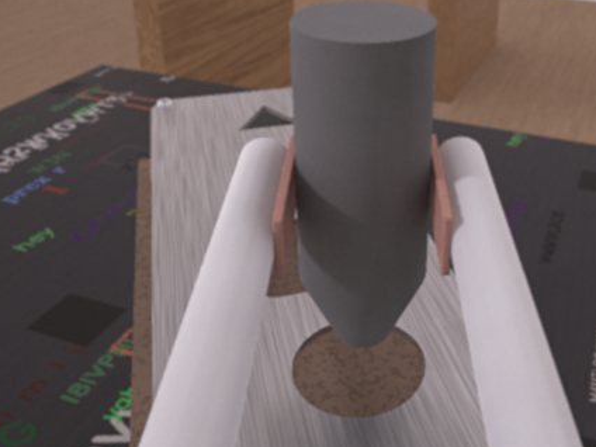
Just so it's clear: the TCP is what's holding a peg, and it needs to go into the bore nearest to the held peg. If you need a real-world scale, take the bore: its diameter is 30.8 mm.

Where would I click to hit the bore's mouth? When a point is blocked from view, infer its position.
[359, 364]
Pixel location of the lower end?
[363, 328]
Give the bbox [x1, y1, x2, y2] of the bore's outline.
[291, 319, 425, 417]
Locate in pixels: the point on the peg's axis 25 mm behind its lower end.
[363, 234]
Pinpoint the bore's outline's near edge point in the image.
[358, 417]
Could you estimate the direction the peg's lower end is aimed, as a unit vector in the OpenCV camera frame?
[-0.03, 0.93, 0.36]
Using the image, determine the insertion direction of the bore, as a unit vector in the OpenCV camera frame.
[-0.03, 0.93, 0.36]
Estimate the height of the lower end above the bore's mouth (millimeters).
9.9
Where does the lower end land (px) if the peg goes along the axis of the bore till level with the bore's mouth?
[363, 363]
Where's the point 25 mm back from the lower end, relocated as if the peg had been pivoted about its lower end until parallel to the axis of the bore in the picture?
[363, 234]
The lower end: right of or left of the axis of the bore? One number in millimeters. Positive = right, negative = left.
0.9
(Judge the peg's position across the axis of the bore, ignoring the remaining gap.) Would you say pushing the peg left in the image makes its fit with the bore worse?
No
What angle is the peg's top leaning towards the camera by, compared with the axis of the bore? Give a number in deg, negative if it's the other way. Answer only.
0
